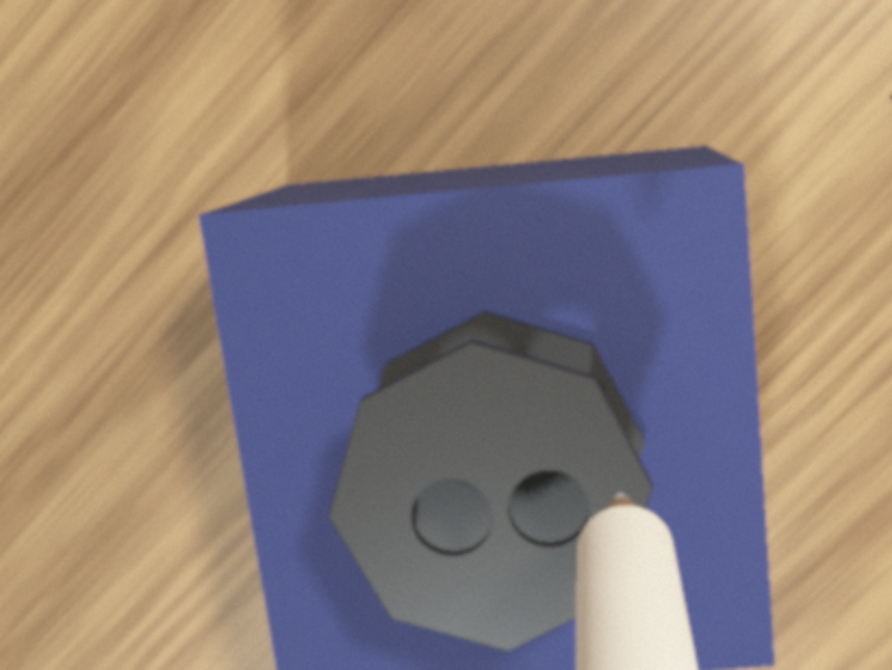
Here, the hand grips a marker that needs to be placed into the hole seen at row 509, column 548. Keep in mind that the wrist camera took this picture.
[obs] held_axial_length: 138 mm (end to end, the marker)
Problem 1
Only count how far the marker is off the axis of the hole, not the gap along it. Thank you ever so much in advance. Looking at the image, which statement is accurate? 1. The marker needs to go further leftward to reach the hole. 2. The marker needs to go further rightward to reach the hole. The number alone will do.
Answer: 1

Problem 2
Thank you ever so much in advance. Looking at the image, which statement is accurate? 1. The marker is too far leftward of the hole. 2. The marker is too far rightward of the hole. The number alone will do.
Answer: 2

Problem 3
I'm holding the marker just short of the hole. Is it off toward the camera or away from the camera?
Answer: It's off toward the camera.

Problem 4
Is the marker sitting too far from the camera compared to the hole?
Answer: No
